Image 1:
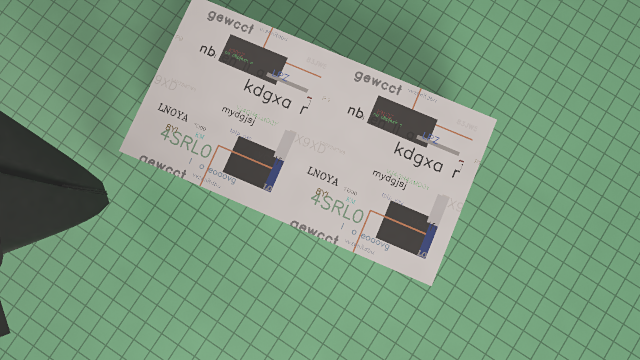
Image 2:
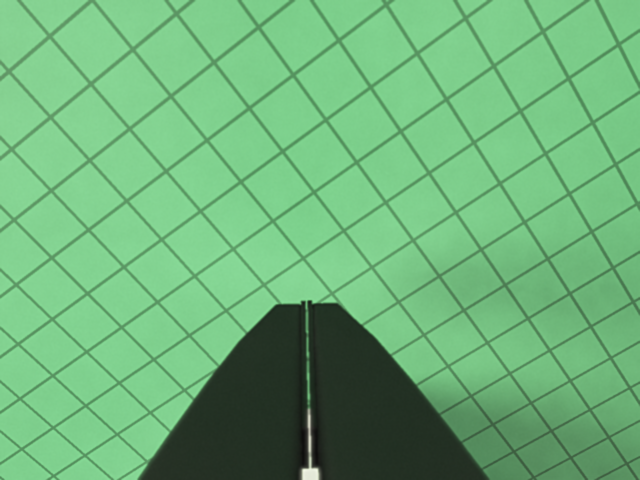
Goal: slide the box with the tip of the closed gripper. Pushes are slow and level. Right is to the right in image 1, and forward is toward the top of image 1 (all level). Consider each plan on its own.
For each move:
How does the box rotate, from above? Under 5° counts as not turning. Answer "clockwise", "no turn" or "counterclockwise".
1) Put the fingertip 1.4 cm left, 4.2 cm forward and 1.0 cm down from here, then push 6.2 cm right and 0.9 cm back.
no turn
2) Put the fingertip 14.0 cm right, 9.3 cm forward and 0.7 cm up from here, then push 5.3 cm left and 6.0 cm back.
counterclockwise
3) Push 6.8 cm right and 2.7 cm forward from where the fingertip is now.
clockwise
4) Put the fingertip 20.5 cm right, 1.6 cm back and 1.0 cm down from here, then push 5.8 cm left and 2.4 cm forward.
no turn
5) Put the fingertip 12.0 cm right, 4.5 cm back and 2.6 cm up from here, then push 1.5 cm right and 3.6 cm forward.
counterclockwise
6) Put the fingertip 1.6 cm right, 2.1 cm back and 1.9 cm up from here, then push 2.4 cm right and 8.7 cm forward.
clockwise
